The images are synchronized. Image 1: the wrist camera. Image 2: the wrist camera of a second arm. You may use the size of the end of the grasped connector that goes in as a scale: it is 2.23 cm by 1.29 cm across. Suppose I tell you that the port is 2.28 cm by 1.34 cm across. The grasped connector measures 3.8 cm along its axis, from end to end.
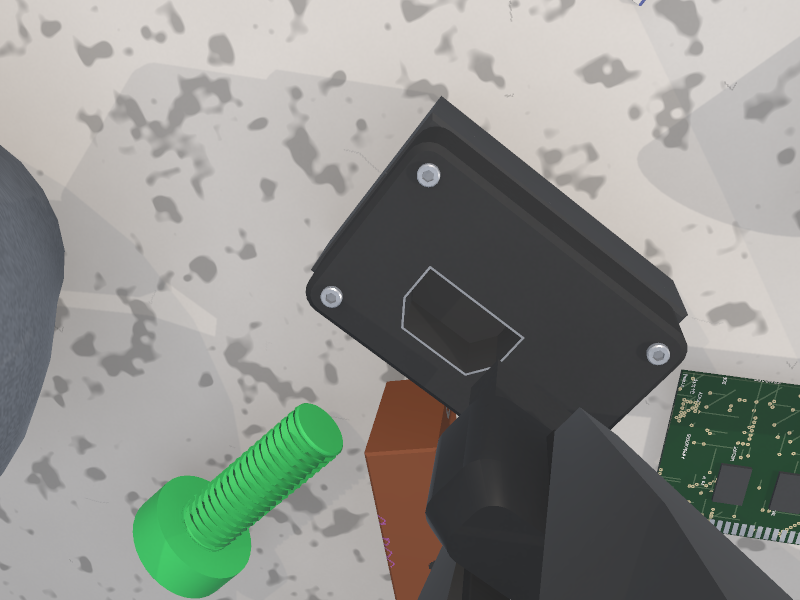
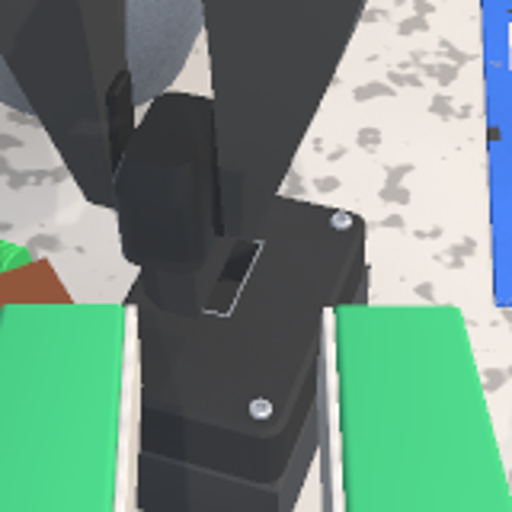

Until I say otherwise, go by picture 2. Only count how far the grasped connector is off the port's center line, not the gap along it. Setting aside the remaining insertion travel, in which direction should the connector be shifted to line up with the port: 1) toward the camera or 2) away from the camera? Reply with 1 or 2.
2

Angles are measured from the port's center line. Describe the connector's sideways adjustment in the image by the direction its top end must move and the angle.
Right, 3°

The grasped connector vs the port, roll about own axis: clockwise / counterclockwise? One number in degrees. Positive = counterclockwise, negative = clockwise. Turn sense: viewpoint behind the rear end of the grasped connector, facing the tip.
0

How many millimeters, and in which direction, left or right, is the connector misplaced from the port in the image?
5.7 mm, left

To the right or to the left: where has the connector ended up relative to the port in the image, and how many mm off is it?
To the left, 5.7 mm
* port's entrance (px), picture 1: [455, 327]
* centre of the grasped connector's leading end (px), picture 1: [523, 416]
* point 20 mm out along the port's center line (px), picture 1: [446, 373]
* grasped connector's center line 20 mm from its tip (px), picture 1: [521, 484]
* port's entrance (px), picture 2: [215, 271]
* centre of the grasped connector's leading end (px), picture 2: [187, 273]
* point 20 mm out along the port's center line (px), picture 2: [213, 203]
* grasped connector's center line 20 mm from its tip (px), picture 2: [179, 200]
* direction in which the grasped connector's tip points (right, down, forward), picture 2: [0.10, 0.71, 0.70]
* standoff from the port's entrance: 16.1 mm
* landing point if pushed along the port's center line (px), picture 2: [189, 327]
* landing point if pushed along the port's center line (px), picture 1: [523, 376]

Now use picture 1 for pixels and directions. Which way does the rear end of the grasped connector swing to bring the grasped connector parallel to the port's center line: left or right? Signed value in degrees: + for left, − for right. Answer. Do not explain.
0
